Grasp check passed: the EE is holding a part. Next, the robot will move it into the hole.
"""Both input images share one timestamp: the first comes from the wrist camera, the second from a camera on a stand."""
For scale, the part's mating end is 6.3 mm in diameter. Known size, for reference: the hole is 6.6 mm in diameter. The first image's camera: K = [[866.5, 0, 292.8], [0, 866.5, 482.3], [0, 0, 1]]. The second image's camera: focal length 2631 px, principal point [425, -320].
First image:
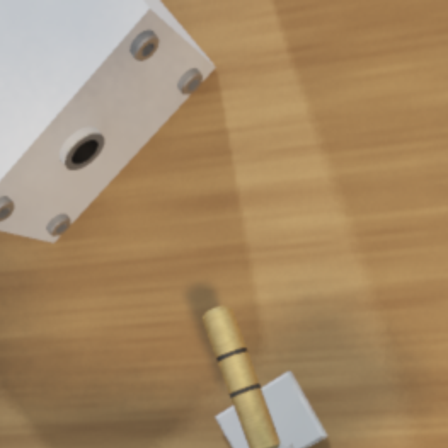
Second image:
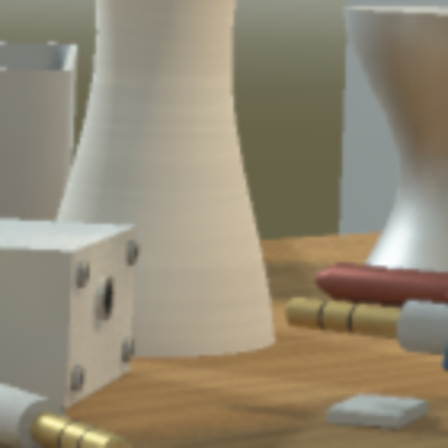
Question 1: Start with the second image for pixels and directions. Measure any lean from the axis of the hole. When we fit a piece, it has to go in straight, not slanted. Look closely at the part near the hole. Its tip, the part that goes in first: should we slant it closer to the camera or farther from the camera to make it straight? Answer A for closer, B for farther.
A
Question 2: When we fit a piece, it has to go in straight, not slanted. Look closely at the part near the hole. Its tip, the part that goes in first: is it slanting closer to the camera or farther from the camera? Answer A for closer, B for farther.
B
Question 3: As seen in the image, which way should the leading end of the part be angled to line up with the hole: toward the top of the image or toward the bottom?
bottom
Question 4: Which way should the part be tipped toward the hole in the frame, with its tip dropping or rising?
dropping
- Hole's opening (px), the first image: [84, 152]
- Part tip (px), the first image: [215, 309]
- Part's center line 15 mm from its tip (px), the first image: [241, 381]
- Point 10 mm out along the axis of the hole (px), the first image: [116, 189]
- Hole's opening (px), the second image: [108, 298]
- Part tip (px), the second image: [290, 311]
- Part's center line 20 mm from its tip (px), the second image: [368, 321]
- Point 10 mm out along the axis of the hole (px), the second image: [152, 300]
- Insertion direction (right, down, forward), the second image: [-0.99, -0.02, 0.15]
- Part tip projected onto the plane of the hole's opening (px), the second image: [108, 301]
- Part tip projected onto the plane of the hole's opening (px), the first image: [86, 152]
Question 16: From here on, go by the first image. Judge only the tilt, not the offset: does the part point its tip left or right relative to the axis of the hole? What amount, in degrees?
20° right
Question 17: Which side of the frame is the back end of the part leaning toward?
Left
